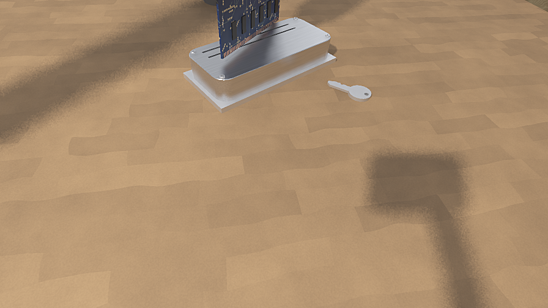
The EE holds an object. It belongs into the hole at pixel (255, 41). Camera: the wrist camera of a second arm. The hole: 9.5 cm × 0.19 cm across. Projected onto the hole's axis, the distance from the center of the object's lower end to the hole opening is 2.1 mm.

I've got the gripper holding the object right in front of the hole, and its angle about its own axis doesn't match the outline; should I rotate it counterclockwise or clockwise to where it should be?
Rotate it 22° clockwise.

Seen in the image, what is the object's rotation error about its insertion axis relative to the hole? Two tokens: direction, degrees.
anticlockwise 22

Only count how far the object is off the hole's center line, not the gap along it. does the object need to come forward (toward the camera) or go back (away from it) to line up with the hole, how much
forward, 3.2 mm

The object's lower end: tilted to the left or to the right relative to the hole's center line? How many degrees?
Left, 1 degree

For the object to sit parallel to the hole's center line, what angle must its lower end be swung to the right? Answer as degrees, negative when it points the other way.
1

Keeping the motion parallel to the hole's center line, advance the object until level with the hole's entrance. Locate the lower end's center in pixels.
(253, 39)

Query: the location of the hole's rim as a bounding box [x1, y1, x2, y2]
[210, 27, 294, 57]

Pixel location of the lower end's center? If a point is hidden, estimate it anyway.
(253, 37)

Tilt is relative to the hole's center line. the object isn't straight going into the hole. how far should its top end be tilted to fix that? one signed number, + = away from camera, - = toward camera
-2°

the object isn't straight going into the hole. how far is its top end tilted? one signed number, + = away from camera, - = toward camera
+2°
